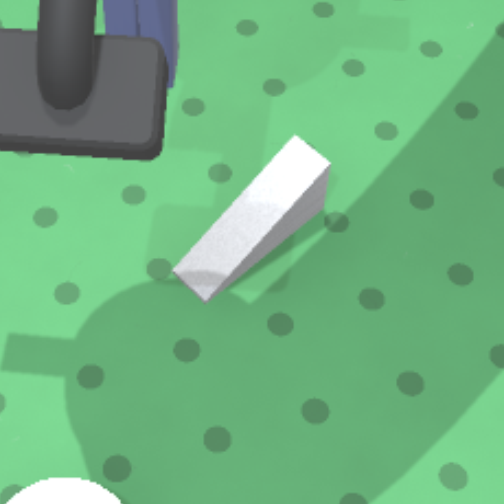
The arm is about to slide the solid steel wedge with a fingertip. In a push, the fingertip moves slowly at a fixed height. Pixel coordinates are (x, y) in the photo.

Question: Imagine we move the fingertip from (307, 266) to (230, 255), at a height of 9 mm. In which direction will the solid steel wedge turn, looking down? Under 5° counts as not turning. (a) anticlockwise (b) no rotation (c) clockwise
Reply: c
